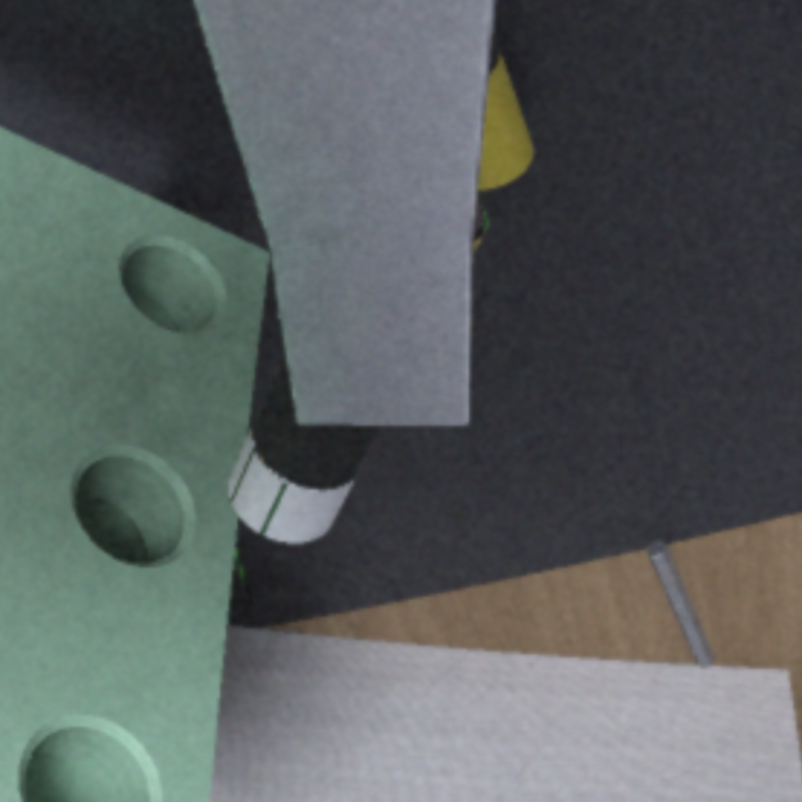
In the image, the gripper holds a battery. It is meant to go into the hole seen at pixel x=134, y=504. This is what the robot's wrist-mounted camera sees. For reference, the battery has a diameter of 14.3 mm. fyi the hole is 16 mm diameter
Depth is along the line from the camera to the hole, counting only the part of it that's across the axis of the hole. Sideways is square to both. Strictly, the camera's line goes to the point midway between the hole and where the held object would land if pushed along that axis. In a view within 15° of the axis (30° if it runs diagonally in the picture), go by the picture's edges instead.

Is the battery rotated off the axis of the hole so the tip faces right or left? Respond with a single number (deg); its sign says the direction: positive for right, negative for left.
15

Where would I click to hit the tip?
(280, 500)

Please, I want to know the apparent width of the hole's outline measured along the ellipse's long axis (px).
120 px

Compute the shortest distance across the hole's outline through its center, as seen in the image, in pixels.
94 px

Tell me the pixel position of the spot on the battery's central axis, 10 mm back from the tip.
(305, 449)

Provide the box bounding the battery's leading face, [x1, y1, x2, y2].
[227, 458, 333, 544]

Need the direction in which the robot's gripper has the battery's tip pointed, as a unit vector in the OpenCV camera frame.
[-0.38, 0.72, 0.58]

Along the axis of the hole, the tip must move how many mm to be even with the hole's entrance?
14.0 mm
